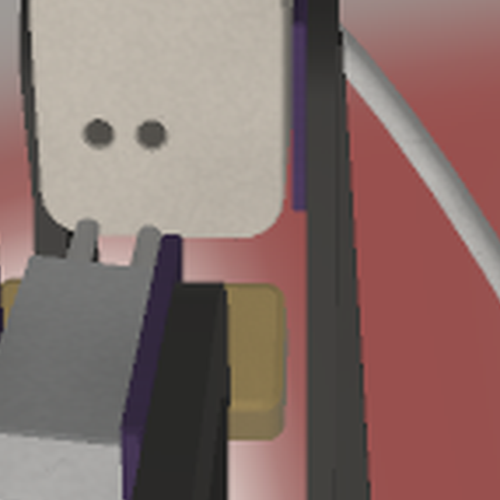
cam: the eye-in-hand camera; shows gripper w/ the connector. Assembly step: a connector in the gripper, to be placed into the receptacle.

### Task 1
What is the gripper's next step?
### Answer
Turn the connector 6 degrees counterclockwise, as seen from its rear end. Shift the connector 1.8 mm left and 4.2 mm farther from the camera. Then guide it straight in.

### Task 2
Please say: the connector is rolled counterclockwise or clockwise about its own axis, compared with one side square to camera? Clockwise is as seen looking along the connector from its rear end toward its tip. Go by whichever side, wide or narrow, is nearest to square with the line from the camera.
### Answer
Counterclockwise

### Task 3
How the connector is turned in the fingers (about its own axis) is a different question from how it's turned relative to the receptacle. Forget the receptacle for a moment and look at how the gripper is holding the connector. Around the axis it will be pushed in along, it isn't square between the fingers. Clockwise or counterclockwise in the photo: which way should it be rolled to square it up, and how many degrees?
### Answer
counterclockwise, 6 degrees

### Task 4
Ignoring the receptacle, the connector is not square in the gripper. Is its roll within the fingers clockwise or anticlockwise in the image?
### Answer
Clockwise

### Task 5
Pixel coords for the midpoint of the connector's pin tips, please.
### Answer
(118, 232)

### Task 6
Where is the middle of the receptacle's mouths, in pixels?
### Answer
(125, 134)

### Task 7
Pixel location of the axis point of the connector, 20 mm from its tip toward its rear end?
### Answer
(85, 356)

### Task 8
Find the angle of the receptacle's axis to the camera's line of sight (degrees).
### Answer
25

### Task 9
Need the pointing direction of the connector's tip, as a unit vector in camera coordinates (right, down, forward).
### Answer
[-0.01, -0.47, 0.88]

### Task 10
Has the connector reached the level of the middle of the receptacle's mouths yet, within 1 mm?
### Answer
No

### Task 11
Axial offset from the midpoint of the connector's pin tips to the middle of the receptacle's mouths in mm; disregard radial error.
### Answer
27.9 mm

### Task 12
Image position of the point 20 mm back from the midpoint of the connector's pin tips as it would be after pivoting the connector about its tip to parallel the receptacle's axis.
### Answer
(85, 356)

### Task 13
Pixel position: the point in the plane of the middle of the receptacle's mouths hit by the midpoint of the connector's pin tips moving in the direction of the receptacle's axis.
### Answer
(154, 100)
